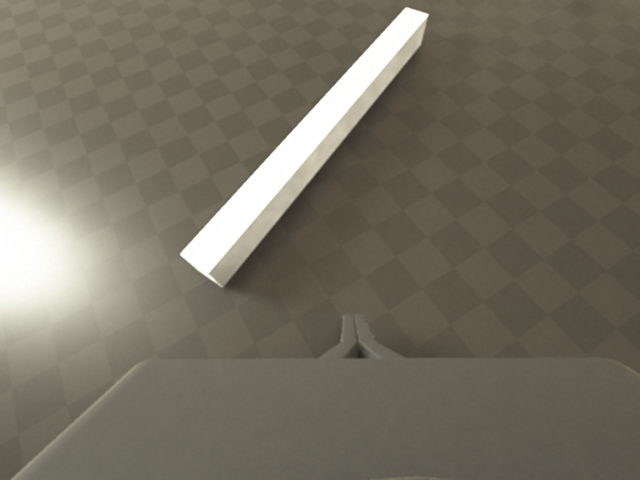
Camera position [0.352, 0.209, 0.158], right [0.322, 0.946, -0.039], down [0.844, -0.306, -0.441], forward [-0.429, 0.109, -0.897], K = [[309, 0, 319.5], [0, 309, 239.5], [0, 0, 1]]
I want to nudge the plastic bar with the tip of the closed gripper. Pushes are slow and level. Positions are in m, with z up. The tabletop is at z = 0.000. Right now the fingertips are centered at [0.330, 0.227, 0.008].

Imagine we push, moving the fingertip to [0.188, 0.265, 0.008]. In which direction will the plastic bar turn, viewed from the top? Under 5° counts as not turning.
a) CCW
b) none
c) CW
b

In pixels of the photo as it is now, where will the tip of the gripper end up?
[328, 110]

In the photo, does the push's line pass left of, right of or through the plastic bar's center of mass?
Through it

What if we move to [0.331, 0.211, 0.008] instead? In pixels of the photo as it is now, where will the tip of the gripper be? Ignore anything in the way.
[322, 344]

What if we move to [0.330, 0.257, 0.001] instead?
[408, 312]

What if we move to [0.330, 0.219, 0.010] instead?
[337, 334]

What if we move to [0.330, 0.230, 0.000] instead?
[359, 330]
